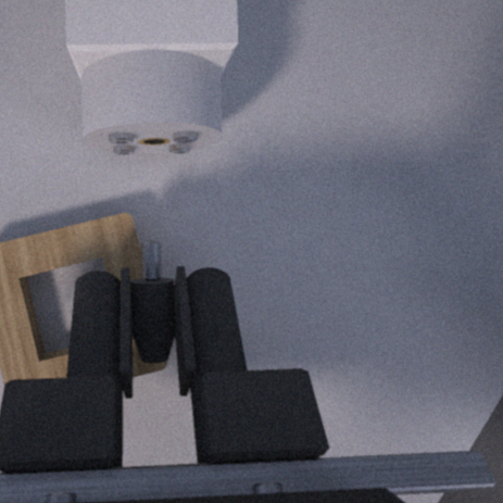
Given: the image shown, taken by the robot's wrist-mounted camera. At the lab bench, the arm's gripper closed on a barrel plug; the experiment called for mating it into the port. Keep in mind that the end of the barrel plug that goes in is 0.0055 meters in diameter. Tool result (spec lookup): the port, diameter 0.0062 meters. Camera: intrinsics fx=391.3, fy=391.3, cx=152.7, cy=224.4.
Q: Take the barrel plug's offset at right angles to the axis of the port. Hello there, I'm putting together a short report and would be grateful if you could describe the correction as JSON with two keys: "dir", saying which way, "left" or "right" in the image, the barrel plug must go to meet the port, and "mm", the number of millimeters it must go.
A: {"dir": "right", "mm": 1.5}
